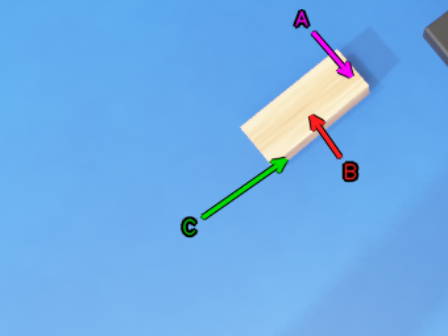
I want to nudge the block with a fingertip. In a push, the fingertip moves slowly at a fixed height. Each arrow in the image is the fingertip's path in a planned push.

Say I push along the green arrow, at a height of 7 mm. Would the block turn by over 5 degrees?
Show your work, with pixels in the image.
The push goes from [203, 217] to [284, 160].
In the image, it goes mostly right.
The center of mass is at [306, 109].
The push's line passes below the center of mass.
Pushing right, below the center of mass, turns it counterclockwise.
Answer: Yes.
